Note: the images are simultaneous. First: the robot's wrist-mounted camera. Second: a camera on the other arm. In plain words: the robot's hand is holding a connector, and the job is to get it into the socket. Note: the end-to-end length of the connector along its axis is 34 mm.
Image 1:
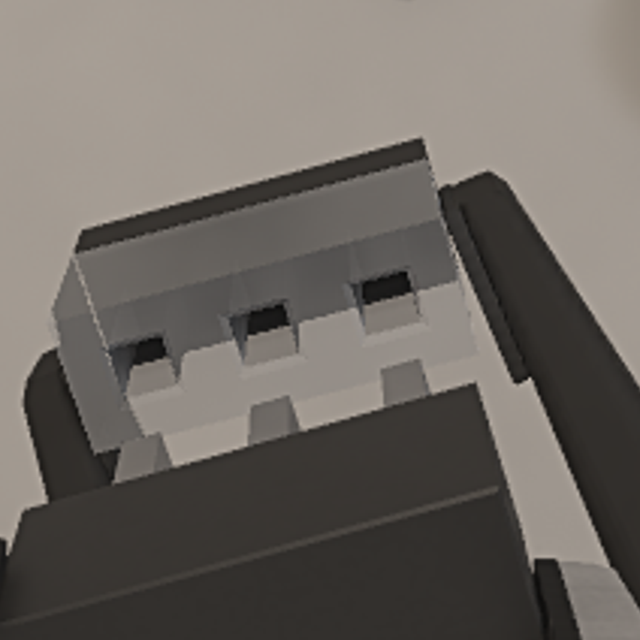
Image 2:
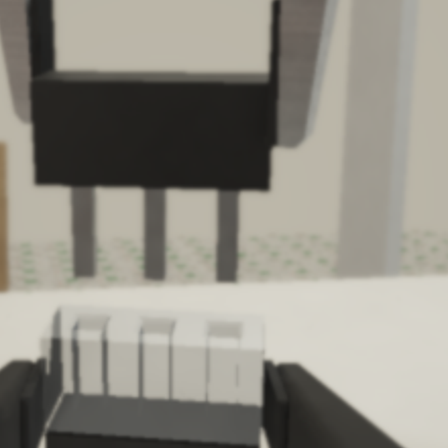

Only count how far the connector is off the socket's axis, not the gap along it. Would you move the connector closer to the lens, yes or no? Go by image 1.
Yes
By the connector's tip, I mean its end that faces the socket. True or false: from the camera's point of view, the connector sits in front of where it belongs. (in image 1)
False
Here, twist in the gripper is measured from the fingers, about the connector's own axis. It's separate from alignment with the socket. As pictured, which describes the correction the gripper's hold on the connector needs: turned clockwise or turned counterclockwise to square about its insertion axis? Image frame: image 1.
It needs to be turned clockwise.
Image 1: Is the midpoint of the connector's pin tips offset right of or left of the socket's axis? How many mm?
Right, 1.5 mm
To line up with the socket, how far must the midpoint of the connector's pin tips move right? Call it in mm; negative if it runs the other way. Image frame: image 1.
-1.5
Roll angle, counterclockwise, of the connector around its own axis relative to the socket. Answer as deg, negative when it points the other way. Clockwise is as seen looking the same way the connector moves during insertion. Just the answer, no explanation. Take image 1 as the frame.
1
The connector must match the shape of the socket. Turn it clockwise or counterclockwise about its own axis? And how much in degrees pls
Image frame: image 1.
Clockwise, 1°
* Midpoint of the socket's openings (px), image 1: x=263, y=338
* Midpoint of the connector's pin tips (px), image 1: x=275, y=418
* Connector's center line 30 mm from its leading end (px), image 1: x=268, y=607
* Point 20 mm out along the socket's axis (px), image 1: x=257, y=436
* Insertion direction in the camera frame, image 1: [0.00, -0.31, 0.95]
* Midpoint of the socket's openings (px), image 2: x=155, y=325
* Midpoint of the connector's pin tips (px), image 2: x=155, y=276
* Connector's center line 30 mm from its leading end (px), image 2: x=155, y=100
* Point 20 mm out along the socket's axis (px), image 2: x=155, y=217
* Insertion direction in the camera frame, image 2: [0.00, 0.96, 0.27]
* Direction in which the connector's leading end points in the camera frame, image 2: [0.00, 0.96, 0.27]
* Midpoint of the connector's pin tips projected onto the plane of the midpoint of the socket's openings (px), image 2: x=155, y=333
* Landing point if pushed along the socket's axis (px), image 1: x=277, y=368
